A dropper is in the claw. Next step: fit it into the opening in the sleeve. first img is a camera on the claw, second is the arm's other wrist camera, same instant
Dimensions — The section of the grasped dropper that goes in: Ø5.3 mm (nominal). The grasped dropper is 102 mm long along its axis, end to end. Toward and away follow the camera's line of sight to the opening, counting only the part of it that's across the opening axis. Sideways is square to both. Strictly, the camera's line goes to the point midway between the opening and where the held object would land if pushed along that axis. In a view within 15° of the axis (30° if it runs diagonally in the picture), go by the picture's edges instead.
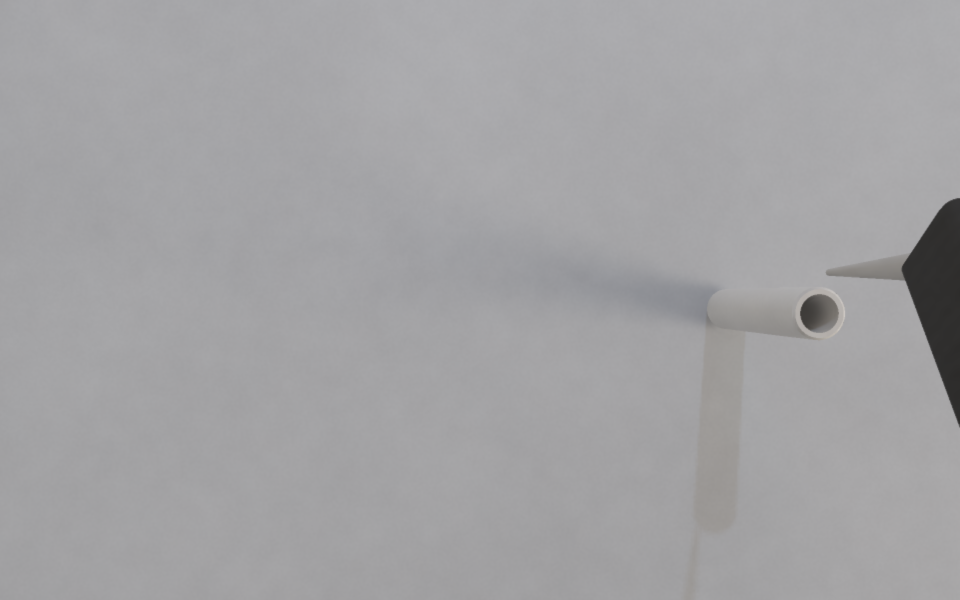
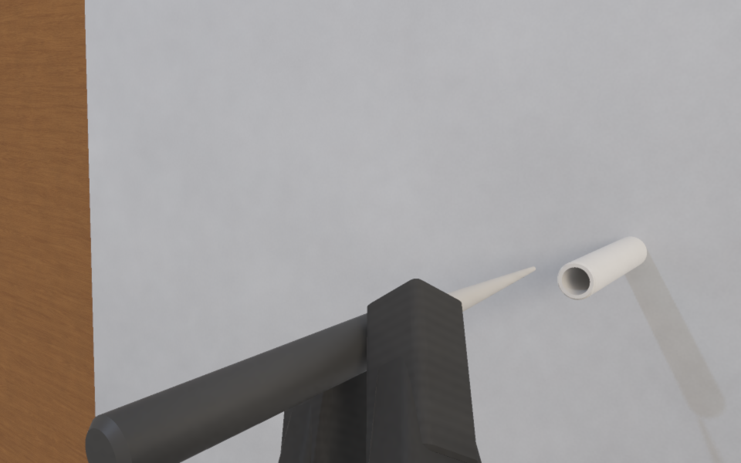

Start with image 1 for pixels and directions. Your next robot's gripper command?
Tilt the dropper's rear end 3° to the far side, pivoting on its tip. Shift the dropper 6.6 mm toward the bottom of the picture and 3.0 mm to the far side. Then push it straight in.
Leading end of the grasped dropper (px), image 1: [829, 272]
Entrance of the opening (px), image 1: [819, 313]
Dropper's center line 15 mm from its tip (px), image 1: [872, 269]
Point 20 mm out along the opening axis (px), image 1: [879, 316]
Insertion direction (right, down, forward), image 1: [-0.02, 0.00, 1.00]
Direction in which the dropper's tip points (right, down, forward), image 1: [0.03, -0.01, 1.00]
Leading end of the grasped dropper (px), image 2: [533, 268]
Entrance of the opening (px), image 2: [575, 281]
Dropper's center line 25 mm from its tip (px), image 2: [478, 292]
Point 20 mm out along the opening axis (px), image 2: [543, 298]
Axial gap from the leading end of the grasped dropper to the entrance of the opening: 10.6 mm
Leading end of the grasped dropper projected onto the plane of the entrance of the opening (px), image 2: [550, 261]
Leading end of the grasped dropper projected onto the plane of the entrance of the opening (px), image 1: [801, 274]
